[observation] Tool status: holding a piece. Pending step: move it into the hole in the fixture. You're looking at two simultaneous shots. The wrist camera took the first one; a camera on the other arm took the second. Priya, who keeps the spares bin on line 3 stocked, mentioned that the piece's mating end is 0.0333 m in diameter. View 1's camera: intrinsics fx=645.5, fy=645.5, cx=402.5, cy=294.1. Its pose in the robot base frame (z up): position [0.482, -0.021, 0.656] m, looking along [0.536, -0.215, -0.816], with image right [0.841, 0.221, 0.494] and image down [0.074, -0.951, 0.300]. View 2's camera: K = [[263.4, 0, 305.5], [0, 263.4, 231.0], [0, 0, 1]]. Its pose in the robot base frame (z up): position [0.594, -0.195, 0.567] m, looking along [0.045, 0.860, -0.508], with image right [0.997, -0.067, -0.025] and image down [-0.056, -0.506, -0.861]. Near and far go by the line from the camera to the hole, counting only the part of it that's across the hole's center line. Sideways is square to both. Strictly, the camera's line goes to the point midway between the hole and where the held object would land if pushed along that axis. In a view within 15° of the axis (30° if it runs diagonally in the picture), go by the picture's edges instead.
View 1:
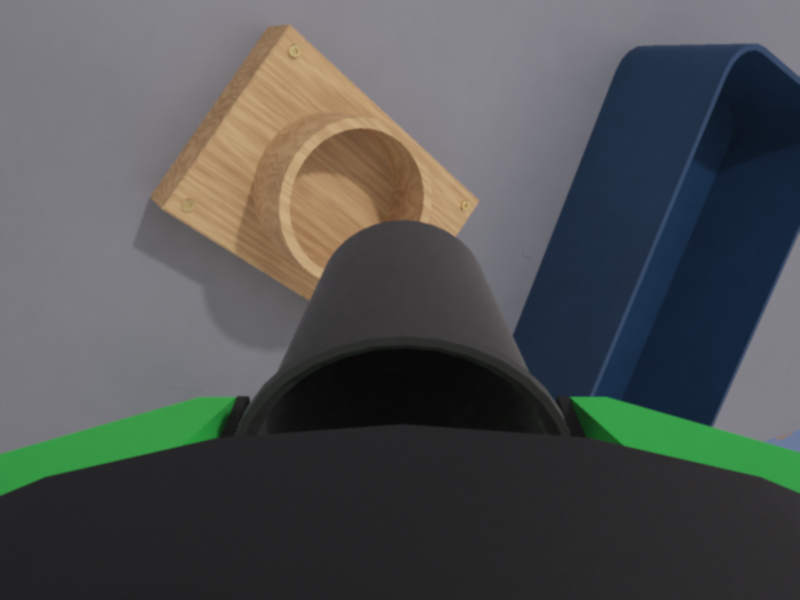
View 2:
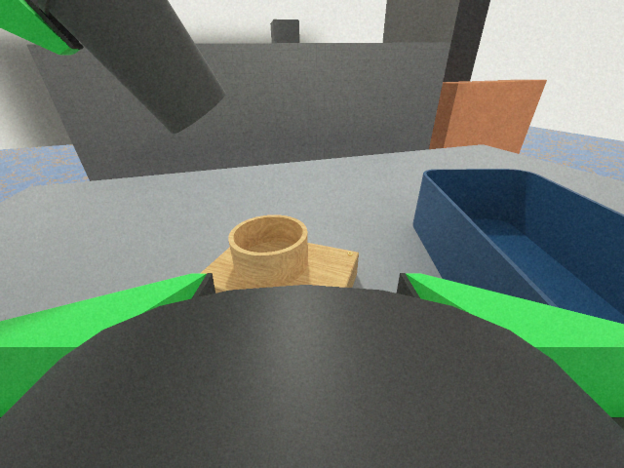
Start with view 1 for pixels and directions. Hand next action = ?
Tilt the piece's tail end 18° toward the top of the picture and 24° to the far side, pivoting on its tip. Shift the piece 16 mm toward the top of the picture and 23 mm to the far side. Then guide it straight in.
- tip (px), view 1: (402, 301)
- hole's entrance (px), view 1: (360, 204)
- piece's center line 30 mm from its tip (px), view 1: (402, 382)
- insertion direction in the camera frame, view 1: [-0.49, -0.30, 0.82]
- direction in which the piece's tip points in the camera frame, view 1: [0.00, -0.41, 0.91]
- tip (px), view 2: (198, 112)
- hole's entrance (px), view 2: (268, 232)
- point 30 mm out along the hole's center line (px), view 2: (263, 190)
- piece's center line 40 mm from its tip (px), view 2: (125, 21)
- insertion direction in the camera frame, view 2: [0.03, 0.86, 0.51]
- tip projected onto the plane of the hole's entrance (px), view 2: (226, 242)
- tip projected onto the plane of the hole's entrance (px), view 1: (274, 221)
